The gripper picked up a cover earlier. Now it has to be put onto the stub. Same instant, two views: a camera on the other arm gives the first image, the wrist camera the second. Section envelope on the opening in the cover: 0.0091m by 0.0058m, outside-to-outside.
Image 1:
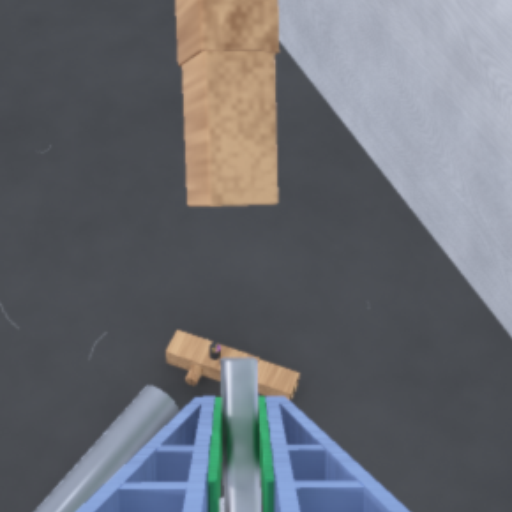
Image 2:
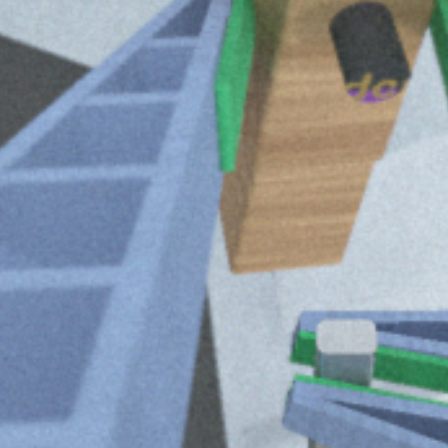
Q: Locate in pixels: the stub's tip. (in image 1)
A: (238, 358)
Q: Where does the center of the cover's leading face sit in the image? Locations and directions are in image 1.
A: (231, 205)
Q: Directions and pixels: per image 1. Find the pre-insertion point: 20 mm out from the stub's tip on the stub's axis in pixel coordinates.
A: (234, 227)
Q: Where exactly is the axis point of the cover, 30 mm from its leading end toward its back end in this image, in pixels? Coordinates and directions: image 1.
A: (225, 14)
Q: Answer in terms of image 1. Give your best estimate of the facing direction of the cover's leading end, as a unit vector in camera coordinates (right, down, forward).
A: [0.03, 0.99, 0.16]
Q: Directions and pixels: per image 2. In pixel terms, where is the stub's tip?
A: (347, 336)
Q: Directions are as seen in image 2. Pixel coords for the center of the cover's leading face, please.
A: (279, 231)
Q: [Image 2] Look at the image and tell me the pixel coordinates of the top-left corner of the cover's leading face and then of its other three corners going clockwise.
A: (216, 198), (324, 189), (343, 265), (230, 276)
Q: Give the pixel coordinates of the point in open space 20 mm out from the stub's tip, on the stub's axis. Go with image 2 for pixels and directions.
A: (355, 256)
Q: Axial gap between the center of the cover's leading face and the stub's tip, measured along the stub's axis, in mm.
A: 24.7 mm
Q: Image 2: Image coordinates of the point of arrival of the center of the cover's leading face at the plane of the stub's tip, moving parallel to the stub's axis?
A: (275, 332)
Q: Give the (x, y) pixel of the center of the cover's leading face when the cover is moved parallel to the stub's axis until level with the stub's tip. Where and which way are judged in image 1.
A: (235, 355)
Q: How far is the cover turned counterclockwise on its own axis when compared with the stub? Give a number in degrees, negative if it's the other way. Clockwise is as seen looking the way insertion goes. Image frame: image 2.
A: 11
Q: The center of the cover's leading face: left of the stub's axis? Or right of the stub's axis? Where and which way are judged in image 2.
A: left
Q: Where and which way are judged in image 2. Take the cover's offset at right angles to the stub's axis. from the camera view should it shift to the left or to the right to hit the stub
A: to the right
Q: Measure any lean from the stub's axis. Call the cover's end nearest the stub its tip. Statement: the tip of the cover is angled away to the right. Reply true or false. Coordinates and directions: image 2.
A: false
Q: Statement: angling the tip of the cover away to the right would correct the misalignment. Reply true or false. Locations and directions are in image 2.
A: true
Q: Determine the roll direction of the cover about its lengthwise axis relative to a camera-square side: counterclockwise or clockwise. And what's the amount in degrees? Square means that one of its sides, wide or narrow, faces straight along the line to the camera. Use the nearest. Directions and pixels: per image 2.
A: counterclockwise, 24°
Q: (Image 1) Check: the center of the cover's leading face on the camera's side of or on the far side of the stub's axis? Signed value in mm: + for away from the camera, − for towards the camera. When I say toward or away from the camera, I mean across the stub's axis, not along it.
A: 10.3
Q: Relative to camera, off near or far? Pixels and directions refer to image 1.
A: Far
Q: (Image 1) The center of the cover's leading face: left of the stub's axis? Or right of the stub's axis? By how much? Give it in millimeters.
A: left, 0.4 mm
